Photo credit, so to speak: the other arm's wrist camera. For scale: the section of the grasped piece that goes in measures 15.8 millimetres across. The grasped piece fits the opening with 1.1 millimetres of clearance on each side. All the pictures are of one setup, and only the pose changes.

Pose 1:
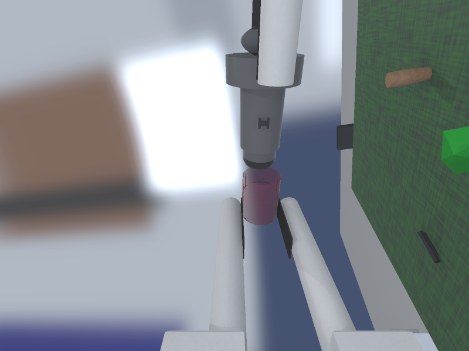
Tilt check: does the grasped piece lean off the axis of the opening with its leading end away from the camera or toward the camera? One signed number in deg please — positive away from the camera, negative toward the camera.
-2
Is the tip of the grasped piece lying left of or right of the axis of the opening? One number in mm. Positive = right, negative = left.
-1.9
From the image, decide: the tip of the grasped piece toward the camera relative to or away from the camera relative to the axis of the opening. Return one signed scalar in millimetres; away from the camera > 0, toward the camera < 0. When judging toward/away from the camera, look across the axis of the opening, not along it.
-6.4
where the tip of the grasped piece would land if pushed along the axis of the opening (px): [257, 181]

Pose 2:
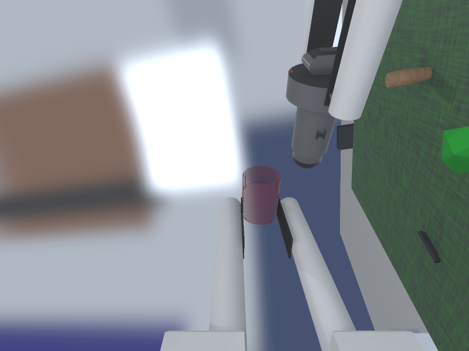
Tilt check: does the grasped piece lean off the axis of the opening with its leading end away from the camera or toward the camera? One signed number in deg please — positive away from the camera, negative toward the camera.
10
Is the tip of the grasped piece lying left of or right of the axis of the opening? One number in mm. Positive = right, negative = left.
22.8
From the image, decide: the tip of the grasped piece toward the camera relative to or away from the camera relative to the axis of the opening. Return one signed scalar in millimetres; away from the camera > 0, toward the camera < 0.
14.2
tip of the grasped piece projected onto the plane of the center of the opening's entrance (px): [304, 167]

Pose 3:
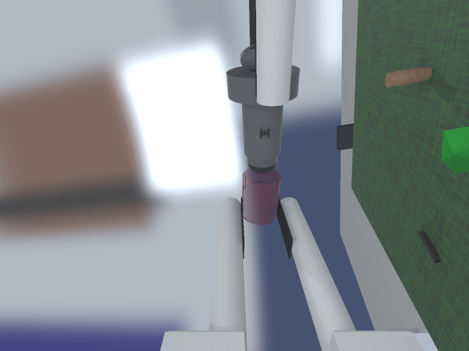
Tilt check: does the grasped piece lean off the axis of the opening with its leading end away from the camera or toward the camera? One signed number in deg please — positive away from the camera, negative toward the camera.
1
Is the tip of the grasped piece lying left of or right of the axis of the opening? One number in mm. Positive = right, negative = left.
-0.1
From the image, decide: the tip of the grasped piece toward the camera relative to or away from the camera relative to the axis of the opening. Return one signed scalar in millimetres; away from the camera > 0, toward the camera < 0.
0.7
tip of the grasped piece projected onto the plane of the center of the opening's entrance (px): [261, 174]

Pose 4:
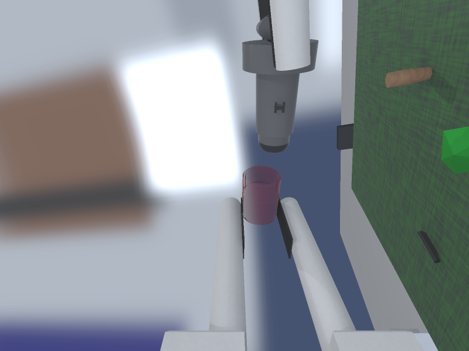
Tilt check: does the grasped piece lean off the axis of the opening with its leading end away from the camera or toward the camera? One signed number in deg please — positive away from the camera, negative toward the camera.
1
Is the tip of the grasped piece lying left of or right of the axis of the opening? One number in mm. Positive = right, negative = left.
4.8
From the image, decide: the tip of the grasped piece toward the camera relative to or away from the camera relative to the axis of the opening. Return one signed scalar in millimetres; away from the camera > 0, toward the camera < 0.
4.3
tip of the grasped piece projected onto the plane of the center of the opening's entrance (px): [270, 171]
